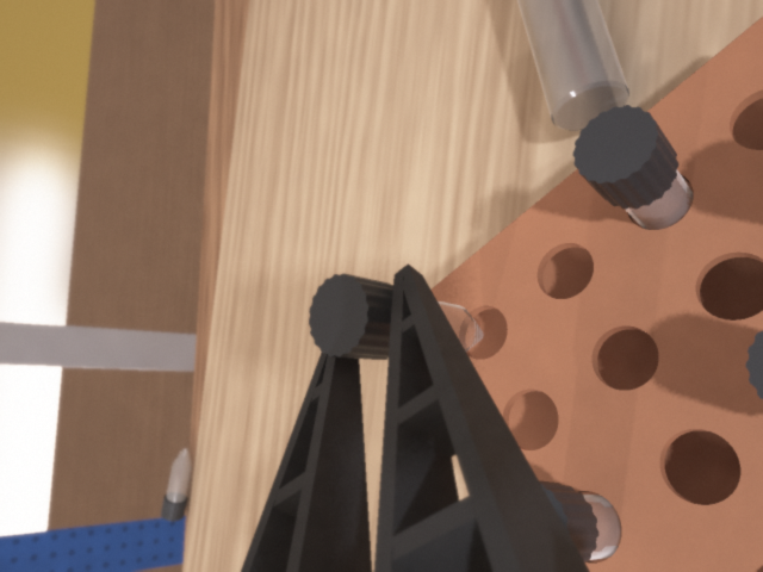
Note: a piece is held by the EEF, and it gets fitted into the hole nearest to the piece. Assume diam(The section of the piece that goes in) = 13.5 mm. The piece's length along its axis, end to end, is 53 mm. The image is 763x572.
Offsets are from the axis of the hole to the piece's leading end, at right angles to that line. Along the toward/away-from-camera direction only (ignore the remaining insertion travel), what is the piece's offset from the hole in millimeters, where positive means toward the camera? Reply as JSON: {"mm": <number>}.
{"mm": 1.1}
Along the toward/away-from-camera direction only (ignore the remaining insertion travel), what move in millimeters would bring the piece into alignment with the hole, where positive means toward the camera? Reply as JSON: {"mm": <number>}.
{"mm": -1.1}
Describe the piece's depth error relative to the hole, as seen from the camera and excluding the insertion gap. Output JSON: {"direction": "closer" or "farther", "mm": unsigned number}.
{"direction": "closer", "mm": 1.1}
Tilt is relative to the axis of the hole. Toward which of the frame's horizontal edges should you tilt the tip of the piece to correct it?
Toward the bottom edge
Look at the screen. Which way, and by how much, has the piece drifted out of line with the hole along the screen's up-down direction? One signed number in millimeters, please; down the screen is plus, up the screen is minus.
+1.2 mm
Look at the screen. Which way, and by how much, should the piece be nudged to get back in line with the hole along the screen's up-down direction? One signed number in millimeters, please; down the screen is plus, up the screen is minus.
-1.2 mm
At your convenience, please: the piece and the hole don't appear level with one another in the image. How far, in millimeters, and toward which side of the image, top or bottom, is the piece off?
Toward the bottom, 1.2 mm
